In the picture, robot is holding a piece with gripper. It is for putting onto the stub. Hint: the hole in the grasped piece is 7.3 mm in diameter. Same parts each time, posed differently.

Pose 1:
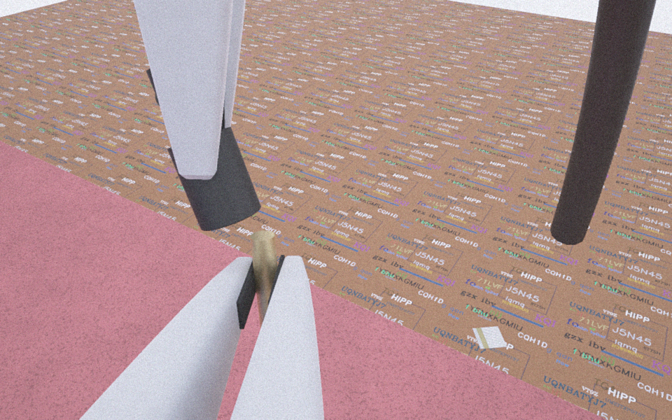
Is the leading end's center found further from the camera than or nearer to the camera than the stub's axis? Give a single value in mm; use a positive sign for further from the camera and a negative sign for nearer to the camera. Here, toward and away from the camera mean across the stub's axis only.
8.0
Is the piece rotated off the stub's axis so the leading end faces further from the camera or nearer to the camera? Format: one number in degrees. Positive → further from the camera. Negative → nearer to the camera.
-9
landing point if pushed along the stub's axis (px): (232,228)
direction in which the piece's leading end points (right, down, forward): [0.31, 0.92, 0.26]

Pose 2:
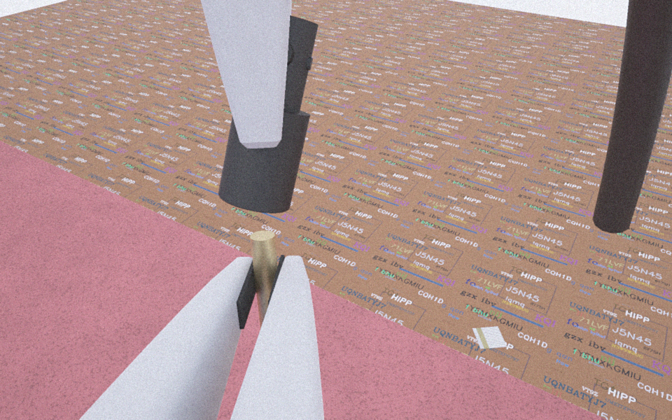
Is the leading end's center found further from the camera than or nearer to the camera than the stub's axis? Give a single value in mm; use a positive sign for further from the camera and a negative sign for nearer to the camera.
-8.7
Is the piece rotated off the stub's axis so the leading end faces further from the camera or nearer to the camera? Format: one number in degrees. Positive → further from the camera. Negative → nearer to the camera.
-4
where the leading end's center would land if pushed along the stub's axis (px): (259,249)
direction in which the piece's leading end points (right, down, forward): [-0.23, 0.94, 0.25]

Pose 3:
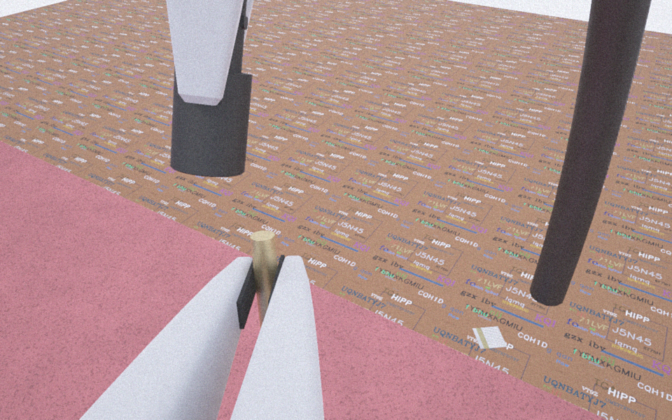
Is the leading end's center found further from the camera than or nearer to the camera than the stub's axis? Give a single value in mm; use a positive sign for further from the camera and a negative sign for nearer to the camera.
-3.2
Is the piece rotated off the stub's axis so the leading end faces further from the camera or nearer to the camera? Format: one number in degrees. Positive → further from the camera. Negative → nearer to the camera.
-4
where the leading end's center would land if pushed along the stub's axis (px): (218,245)
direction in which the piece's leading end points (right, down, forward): [-0.13, 0.96, 0.27]
